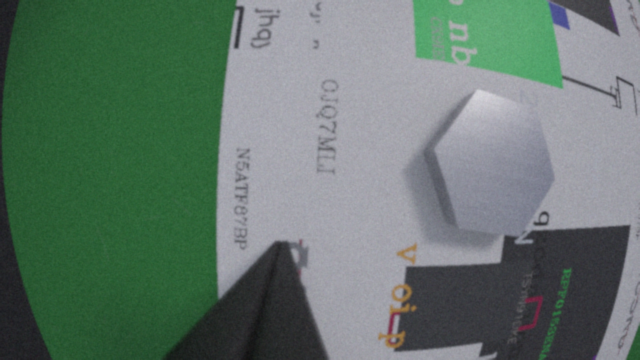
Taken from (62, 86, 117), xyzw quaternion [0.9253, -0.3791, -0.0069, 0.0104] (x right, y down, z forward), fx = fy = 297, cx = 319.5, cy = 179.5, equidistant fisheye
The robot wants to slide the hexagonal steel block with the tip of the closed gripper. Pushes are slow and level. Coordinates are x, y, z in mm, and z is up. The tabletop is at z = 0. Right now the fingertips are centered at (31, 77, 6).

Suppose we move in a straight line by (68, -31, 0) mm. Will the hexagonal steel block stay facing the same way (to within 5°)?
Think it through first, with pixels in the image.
The push goes from (282, 247) to (458, 180).
In the image, it goes mostly right.
The center of mass is at (494, 165).
The push's line passes through the center of mass.
Pushing right, through the center of mass, slides it with almost no turn.
Answer: Yes

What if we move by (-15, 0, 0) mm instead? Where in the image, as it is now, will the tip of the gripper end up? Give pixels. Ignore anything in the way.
(255, 272)

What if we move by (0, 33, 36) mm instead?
(181, 190)
